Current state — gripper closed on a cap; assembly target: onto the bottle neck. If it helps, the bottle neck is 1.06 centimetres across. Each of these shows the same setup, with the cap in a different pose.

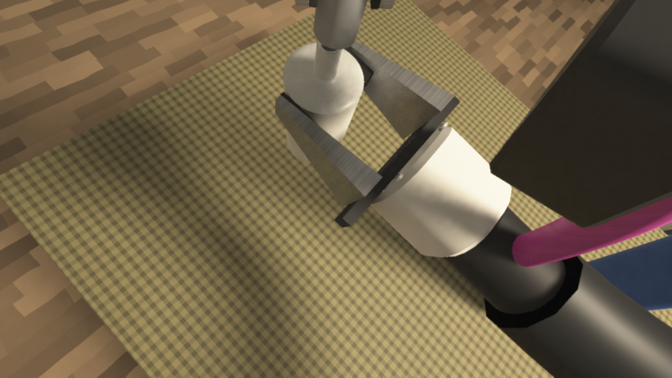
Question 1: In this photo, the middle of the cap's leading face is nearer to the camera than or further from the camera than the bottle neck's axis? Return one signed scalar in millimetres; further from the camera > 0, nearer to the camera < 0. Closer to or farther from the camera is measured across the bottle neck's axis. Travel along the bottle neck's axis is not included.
-6.2

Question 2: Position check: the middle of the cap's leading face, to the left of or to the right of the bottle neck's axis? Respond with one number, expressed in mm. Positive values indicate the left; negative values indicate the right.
-1.2

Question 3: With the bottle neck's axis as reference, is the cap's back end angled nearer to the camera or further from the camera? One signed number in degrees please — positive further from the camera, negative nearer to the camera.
4

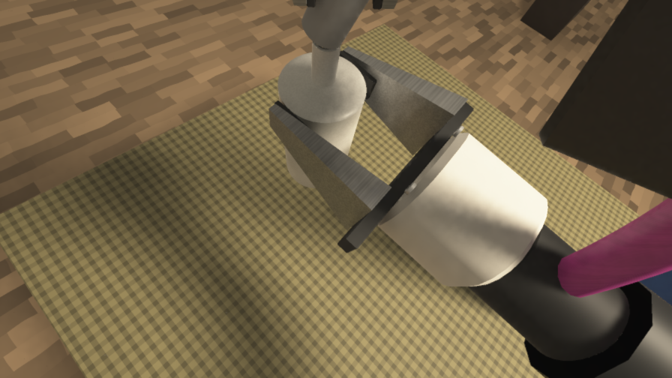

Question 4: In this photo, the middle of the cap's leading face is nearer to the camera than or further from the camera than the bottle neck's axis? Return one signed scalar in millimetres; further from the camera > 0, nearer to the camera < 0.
-1.2

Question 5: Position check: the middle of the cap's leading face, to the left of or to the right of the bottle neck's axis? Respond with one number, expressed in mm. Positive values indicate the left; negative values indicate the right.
1.9

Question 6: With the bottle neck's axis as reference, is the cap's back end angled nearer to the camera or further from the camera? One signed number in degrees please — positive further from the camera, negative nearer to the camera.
2

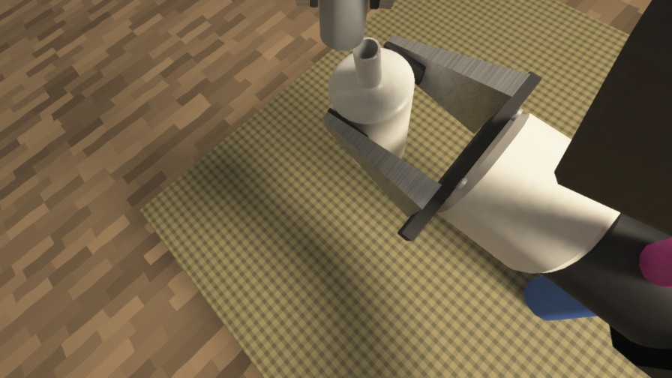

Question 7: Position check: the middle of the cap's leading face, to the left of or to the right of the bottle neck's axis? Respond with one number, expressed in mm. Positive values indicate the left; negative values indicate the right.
7.9

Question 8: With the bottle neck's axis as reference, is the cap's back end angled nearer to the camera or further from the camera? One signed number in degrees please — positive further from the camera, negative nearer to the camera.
7
